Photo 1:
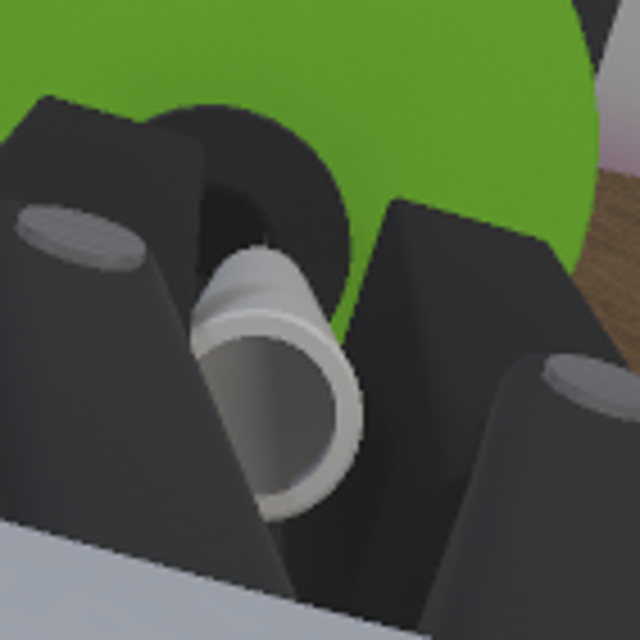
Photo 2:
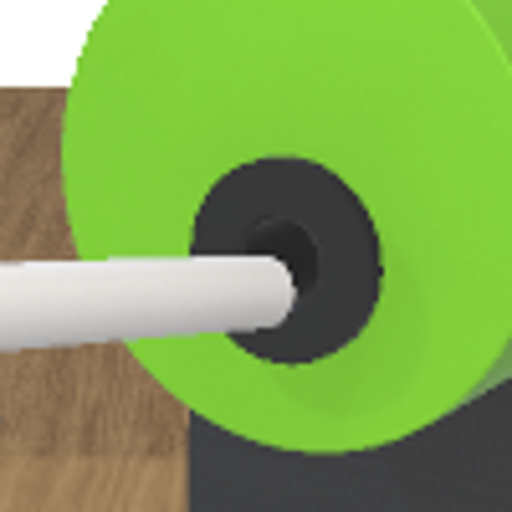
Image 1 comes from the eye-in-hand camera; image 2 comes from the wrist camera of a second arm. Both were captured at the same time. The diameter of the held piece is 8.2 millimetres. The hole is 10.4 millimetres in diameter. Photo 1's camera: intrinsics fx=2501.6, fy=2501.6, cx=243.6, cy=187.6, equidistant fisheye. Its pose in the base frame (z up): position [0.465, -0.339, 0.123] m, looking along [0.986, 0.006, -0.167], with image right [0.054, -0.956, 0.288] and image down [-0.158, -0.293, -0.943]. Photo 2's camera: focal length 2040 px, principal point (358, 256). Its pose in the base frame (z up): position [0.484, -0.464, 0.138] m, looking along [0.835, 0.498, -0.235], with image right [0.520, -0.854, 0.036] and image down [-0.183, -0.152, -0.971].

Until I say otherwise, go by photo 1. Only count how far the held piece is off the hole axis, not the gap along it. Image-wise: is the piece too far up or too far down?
Too far down
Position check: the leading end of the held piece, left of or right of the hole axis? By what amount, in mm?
4.2 mm right
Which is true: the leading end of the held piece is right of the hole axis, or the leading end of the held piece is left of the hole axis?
Right
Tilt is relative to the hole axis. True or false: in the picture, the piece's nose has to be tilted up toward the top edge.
True
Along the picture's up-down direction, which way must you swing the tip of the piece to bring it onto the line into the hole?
Upward
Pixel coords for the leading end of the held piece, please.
(258, 296)
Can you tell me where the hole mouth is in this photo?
(209, 249)
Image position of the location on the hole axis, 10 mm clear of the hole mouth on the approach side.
(207, 273)
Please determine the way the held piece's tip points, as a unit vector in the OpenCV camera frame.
[0.01, 0.00, 1.00]
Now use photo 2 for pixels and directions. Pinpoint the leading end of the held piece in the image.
(262, 291)
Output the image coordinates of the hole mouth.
(278, 262)
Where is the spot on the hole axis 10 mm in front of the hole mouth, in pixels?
(234, 279)
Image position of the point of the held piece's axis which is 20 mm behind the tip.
(156, 297)
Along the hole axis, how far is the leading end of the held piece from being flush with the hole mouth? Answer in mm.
11.3 mm
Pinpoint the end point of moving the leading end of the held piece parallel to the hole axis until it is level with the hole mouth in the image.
(312, 271)
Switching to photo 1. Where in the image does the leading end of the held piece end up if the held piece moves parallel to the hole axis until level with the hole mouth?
(257, 268)
